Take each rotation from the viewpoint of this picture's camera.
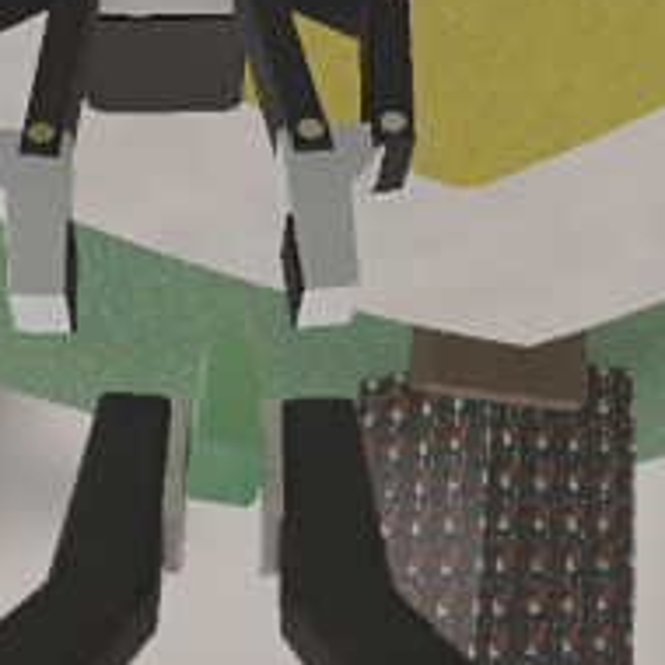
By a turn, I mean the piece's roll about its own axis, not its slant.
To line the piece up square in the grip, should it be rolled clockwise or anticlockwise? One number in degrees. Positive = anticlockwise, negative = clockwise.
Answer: 9
